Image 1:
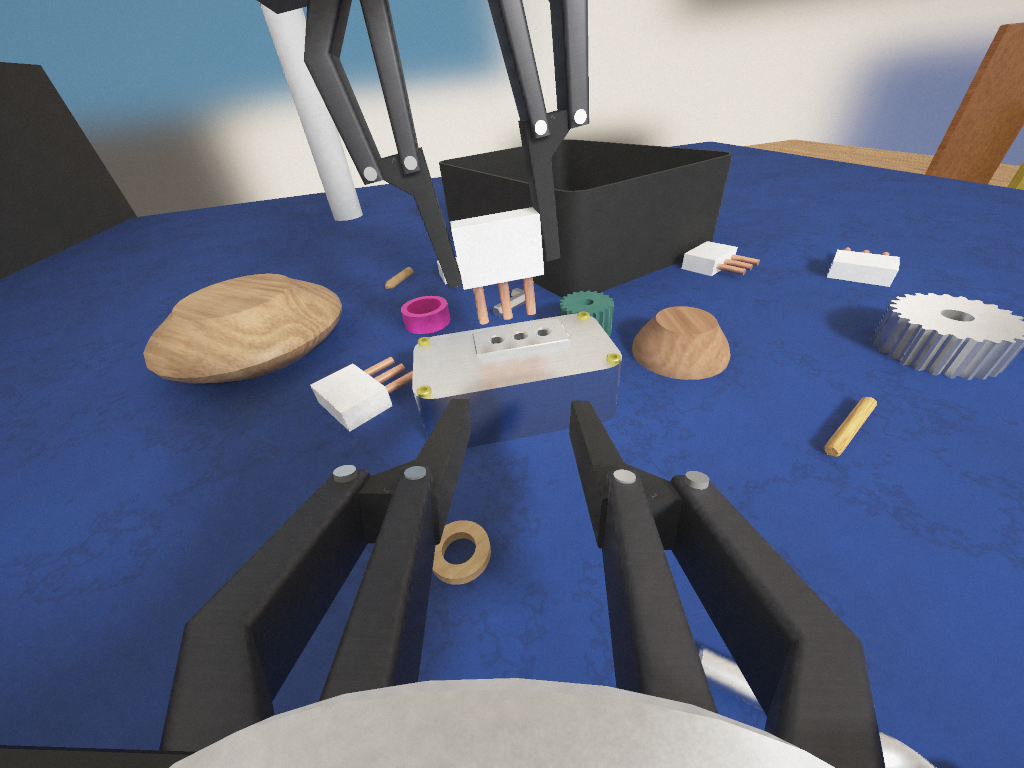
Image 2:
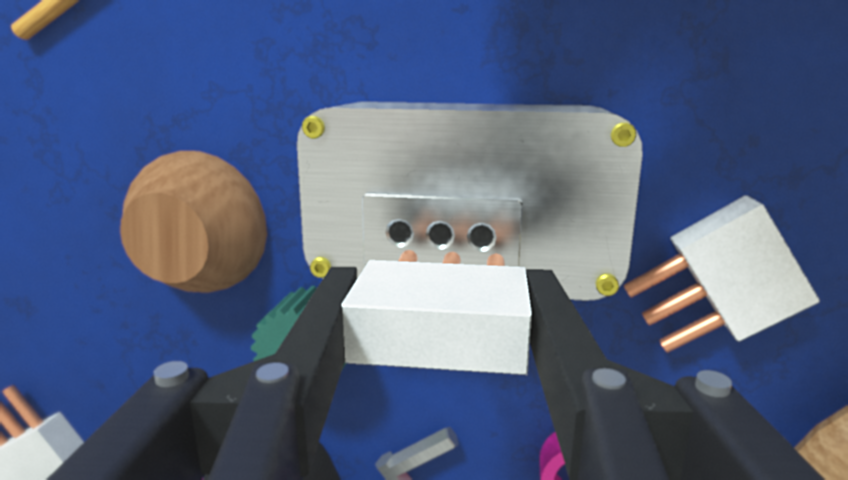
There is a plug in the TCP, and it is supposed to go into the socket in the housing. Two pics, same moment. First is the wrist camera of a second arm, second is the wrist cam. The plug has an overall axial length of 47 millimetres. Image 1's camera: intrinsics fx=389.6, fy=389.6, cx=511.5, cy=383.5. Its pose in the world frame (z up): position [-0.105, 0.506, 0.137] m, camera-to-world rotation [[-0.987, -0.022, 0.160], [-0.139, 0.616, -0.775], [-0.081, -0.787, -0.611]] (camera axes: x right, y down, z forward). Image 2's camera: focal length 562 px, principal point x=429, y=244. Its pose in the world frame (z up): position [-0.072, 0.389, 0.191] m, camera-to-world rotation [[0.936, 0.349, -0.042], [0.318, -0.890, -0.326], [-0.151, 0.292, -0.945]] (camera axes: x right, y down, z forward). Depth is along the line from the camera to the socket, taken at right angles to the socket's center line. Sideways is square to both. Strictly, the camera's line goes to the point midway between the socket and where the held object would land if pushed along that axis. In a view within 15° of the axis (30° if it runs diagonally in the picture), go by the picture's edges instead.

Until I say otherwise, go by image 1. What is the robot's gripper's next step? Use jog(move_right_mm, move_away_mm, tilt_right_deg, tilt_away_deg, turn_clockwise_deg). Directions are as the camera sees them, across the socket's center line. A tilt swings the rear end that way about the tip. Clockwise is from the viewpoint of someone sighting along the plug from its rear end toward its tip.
jog(5.2, -3.8, 2, -1, 0)
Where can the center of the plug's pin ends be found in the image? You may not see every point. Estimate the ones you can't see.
x=507, y=317
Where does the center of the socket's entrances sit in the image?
x=519, y=335
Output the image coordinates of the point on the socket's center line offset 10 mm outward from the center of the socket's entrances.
x=518, y=317
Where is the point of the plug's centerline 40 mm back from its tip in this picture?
x=496, y=235
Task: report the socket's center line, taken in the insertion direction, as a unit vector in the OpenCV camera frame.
[0.08, 0.79, 0.61]
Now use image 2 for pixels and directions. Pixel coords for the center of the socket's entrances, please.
x=440, y=235
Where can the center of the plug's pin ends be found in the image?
x=452, y=259
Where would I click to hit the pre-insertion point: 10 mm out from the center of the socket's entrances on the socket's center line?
x=435, y=245
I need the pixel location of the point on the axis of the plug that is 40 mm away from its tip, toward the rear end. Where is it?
x=437, y=323
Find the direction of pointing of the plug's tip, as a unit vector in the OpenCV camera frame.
[0.11, -0.31, 0.94]
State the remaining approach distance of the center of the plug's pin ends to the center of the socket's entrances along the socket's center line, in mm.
8.7 mm
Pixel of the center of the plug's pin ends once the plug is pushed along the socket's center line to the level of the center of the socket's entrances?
x=455, y=250
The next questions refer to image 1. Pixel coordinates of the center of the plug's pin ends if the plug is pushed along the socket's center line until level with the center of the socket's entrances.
x=509, y=332
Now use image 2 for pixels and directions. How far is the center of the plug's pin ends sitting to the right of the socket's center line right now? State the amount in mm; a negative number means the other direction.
+5.9
